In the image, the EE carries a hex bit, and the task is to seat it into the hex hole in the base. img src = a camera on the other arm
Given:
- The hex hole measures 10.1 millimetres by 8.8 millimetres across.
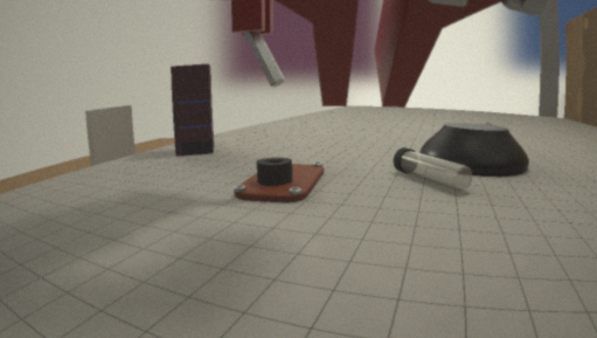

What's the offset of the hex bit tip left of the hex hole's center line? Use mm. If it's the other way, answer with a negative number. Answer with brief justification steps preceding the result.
Bottom at (278, 83), hex hole at (274, 160)
Gap along the axis ≈ 45.2 mm
Pushed straight in, it lands at (280, 161)
Its miss has a component of 6.2 px right
Scale that way ≈ 1.69 px/mm
Offset = 6.2 / 1.69 = 3.7 mm
So: -3.7
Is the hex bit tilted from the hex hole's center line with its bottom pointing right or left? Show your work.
Bottom at (278, 83)
30 mm back along its center line: (256, 41)
If it were straight, that would be at (277, 32)
The difference has a component of 21.9 px left
At about 1.73 px/mm, that's 21.9 / 1.73 = 12.7 mm
Its top leans asin(12.7 / 30) = 25° that way, so its bottom points right
So: Right
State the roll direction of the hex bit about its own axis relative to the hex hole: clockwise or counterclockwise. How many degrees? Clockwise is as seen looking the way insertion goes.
Hard to tell from this view: somewhere between 8° clockwise and 25° counterclockwise. I'd look again from closer, or from another side.
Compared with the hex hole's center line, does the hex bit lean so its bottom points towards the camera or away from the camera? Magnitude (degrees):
Towards, 17°
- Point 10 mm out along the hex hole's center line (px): (273, 144)
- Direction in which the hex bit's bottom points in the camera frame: [0.46, 0.89, 0.02]
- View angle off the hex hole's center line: 79°
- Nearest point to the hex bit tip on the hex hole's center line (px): (272, 84)
